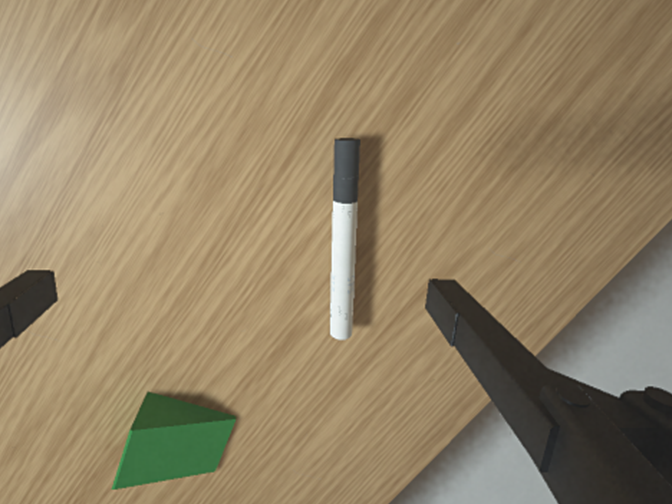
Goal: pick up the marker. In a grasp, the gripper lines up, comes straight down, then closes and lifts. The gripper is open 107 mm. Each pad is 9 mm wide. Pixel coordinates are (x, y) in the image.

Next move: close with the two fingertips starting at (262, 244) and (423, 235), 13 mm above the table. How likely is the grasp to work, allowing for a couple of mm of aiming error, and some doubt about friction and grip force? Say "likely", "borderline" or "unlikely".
borderline
